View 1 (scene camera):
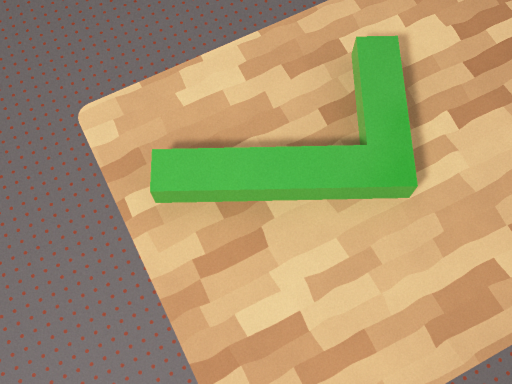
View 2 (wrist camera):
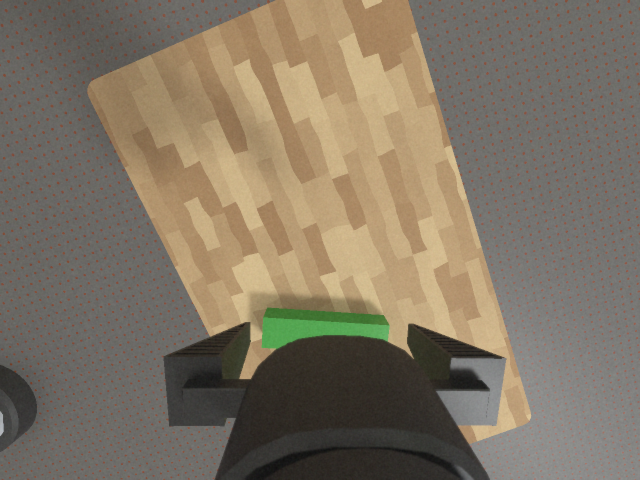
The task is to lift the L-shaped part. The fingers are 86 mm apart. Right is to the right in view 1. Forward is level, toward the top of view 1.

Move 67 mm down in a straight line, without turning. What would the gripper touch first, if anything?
Nothing
